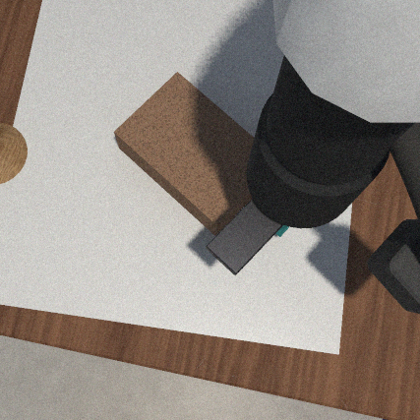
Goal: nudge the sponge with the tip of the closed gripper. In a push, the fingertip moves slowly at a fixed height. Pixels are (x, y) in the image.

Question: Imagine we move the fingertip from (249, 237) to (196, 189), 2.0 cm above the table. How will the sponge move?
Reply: It slides, and turns clockwise by about 15° (seen from above).
